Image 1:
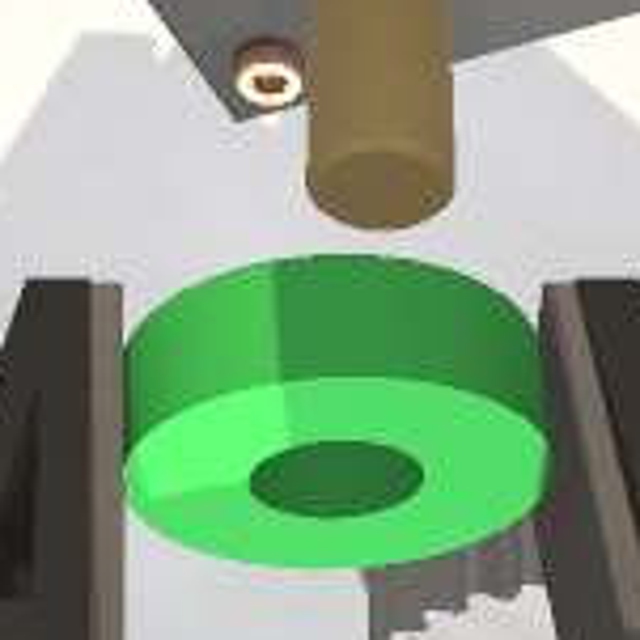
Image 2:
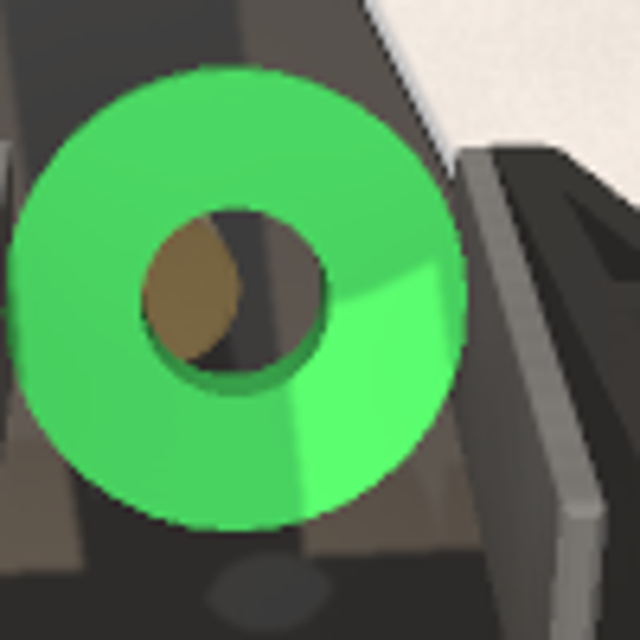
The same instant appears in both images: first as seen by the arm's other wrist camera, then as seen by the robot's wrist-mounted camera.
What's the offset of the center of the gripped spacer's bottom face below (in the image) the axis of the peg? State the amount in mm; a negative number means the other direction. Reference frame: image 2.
-2.4
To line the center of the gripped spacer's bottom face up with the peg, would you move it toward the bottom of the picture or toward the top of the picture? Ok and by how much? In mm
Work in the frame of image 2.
down, 2.4 mm
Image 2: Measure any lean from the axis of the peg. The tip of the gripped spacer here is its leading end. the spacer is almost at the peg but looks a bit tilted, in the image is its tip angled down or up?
its tip is angled down.
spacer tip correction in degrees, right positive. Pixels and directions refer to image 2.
-4
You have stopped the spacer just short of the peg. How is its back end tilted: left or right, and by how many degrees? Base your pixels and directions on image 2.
Left, 4°
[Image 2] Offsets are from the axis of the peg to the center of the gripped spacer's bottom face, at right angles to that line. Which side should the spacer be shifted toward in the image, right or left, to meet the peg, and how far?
Left, 2.9 mm
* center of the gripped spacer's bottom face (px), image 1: x=327, y=360
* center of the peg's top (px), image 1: x=380, y=191
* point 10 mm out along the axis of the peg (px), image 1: x=381, y=329
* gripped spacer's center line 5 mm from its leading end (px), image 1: x=333, y=438
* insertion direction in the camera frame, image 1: [0.08, -0.75, 0.66]
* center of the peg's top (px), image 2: x=163, y=292
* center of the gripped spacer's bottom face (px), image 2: x=231, y=286
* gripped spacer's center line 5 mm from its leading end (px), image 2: x=234, y=296
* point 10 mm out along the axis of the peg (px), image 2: x=177, y=327
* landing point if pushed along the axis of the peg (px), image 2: x=213, y=251
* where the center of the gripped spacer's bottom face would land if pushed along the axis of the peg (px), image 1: x=329, y=213
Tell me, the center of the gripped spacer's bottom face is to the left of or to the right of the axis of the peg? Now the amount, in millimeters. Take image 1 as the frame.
left, 3.1 mm
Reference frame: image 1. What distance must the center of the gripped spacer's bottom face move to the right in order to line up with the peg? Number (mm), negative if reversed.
3.1
